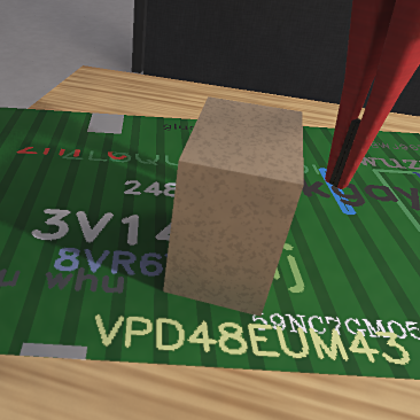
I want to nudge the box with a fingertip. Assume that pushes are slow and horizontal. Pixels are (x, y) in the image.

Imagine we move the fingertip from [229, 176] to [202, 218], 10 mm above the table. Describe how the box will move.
It slides, and turns counterclockwise by about 20° (seen from above).
